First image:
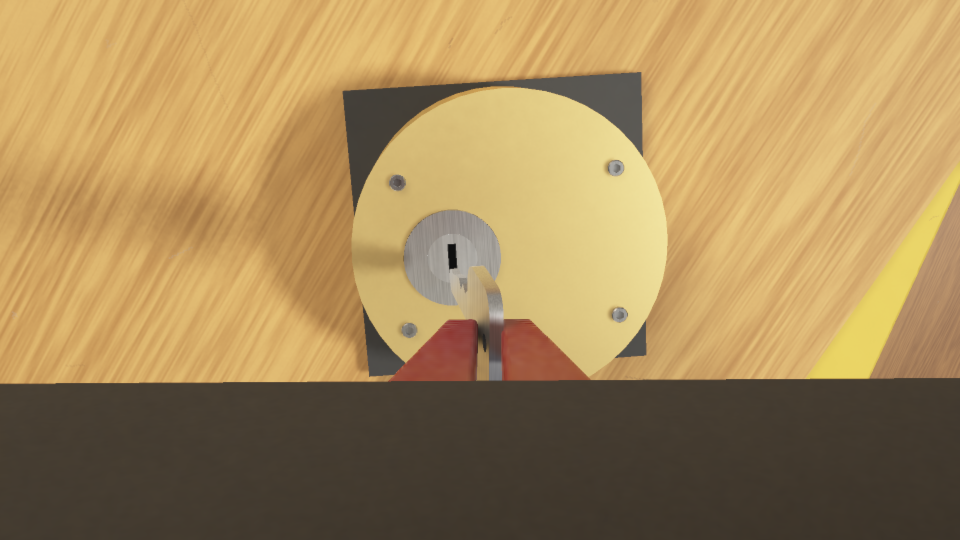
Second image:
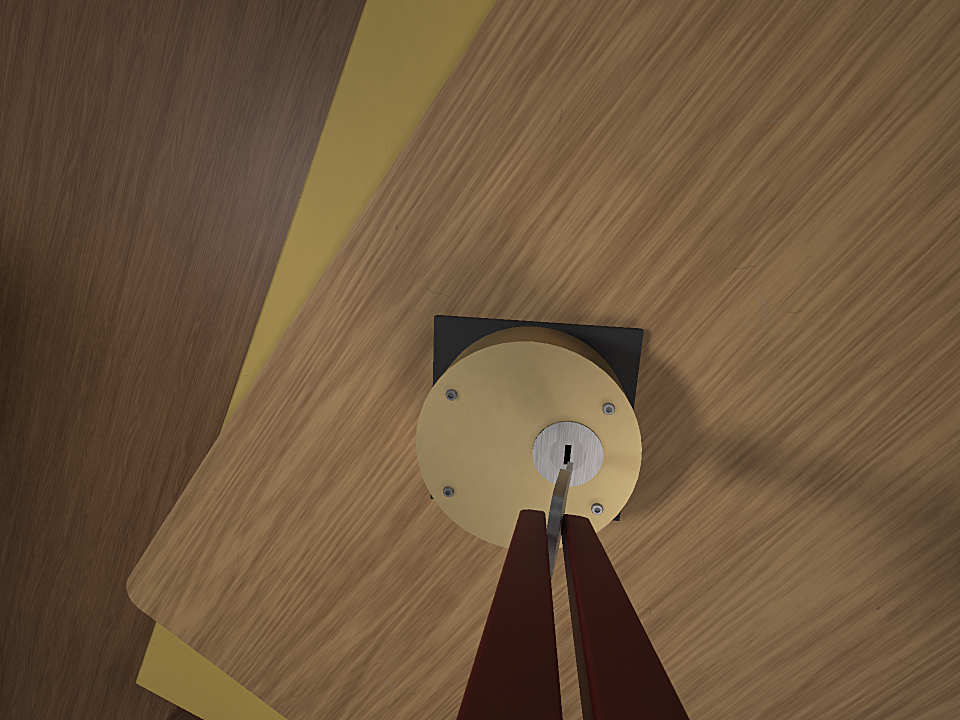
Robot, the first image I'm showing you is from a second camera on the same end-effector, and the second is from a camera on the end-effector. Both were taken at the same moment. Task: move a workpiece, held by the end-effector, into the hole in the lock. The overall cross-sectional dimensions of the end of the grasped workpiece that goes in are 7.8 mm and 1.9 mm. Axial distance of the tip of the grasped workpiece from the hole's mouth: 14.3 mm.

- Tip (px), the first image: [453, 273]
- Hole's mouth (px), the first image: [452, 258]
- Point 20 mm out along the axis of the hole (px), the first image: [454, 274]
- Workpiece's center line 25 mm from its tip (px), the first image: [471, 306]
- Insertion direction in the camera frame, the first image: [-0.06, -0.22, 0.97]
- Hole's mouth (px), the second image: [567, 454]
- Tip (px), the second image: [569, 469]
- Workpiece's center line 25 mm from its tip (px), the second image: [562, 498]
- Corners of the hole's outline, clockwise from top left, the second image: [565, 444], [571, 445], [569, 464], [563, 464]
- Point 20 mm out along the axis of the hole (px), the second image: [569, 479]
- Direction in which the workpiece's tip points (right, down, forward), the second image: [0.27, -0.12, 0.95]
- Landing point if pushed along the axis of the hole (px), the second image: [568, 452]
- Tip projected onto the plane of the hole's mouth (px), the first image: [451, 262]

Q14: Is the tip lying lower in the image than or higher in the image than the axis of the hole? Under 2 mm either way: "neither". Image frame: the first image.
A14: neither

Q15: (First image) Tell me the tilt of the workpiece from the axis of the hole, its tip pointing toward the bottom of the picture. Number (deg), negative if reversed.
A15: -5

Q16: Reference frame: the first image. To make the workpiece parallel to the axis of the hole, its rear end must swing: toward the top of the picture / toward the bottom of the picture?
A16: Up

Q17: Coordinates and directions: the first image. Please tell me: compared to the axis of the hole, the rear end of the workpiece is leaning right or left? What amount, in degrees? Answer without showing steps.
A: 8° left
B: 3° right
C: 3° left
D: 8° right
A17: D

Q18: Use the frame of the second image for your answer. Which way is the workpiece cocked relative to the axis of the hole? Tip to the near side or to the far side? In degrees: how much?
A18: Far side, 7°

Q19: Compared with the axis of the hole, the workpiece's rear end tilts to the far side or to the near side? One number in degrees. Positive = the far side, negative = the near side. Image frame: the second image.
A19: -7
